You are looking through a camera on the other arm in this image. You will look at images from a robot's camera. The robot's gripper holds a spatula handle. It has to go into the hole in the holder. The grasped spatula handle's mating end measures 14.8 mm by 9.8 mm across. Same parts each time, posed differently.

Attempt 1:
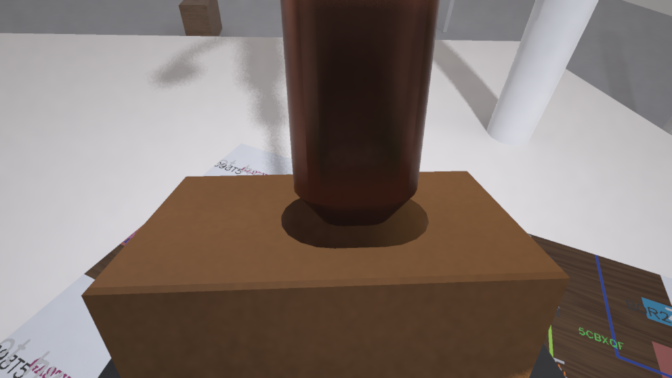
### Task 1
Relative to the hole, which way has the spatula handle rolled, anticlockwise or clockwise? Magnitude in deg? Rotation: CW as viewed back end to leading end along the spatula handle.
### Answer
0.0 degrees

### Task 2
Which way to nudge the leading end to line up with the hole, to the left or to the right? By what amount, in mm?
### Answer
0.0 mm

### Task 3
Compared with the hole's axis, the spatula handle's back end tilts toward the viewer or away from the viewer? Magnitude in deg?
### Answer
0.0 degrees
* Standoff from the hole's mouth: 0.3 mm

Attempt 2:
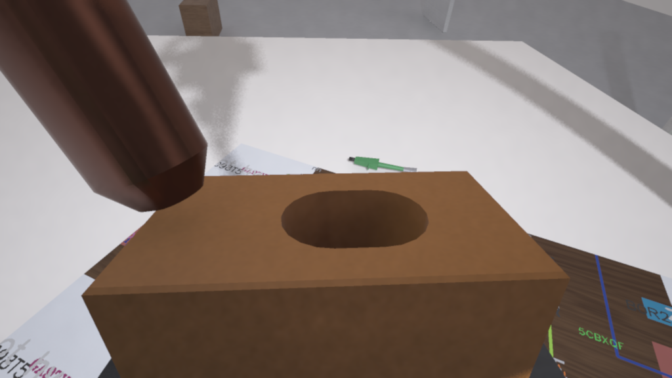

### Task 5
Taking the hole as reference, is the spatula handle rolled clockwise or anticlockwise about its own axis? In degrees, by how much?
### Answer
Clockwise, 27.8 degrees

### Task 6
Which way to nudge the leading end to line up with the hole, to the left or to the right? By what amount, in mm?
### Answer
Right, 21.3 mm

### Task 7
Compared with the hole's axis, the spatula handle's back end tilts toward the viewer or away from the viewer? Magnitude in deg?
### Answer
Away, 7.0 degrees
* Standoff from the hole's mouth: 3.7 mm

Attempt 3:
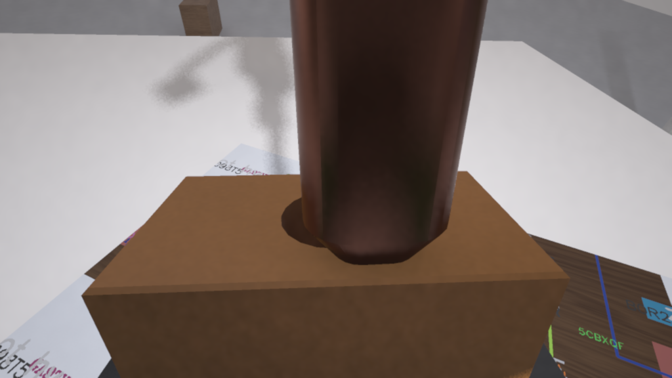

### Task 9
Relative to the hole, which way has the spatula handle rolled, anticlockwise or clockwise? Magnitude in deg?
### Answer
Anticlockwise, 1.2 degrees

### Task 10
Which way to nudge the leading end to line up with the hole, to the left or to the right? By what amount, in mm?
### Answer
Left, 2.3 mm

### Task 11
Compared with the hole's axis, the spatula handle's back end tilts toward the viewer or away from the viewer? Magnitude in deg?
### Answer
0.0 degrees
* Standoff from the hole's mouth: 0.1 mm
